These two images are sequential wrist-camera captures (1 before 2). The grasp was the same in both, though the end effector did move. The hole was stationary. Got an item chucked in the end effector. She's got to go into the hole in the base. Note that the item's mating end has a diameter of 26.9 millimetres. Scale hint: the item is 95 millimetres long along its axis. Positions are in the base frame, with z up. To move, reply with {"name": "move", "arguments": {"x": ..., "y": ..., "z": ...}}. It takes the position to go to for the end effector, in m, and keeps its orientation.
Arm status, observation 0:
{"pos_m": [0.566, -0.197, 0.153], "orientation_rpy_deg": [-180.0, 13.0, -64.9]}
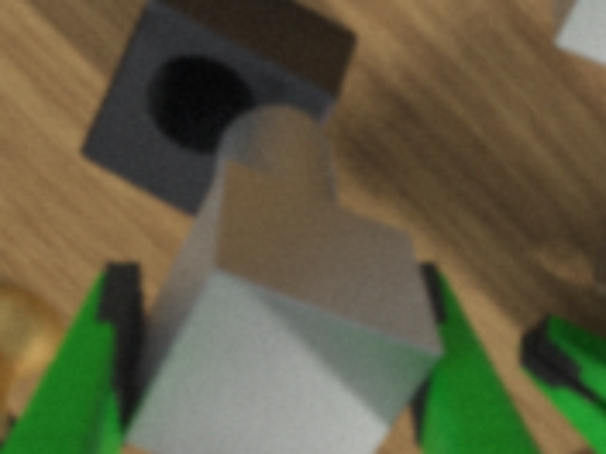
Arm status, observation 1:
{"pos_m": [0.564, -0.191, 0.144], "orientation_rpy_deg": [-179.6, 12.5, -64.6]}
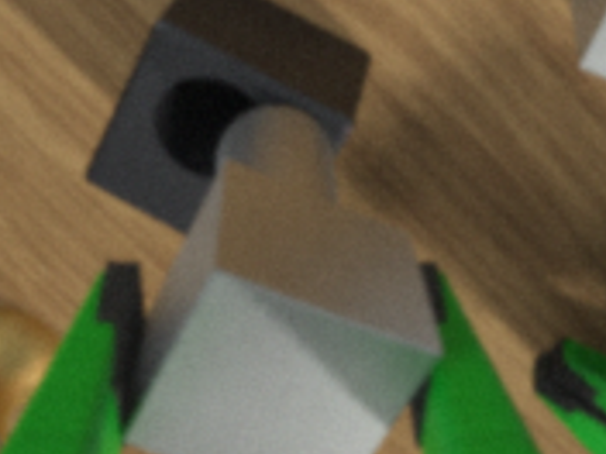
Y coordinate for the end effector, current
-0.191
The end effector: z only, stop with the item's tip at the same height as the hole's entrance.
{"name": "move", "arguments": {"x": 0.564, "y": -0.191, "z": 0.139}}
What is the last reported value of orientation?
[-179.6, 12.5, -64.6]
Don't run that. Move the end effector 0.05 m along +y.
{"name": "move", "arguments": {"x": 0.564, "y": -0.141, "z": 0.144}}
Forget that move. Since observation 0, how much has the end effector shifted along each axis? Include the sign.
[-0.002, 0.006, -0.009]
